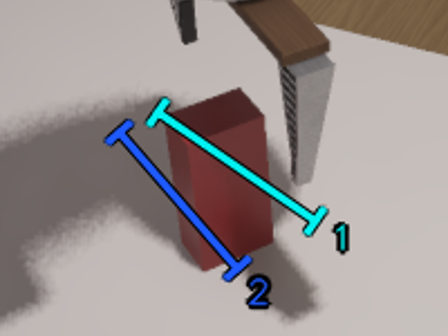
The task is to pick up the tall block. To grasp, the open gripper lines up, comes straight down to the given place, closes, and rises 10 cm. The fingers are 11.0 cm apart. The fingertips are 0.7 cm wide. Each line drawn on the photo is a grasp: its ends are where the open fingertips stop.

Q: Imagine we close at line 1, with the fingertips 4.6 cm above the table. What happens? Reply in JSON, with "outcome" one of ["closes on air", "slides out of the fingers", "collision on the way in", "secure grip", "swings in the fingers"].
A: {"outcome": "secure grip"}
